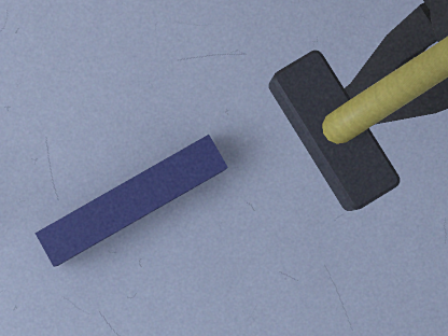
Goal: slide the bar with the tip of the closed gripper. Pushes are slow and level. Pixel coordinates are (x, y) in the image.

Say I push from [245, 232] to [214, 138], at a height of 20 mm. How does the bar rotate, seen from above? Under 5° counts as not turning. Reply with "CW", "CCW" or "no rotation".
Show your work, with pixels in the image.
In the image, it goes mostly up.
The center of mass is at [132, 200].
The push's line passes right of the center of mass.
Pushing up, right of the center of mass, turns it counterclockwise.
Answer: CCW
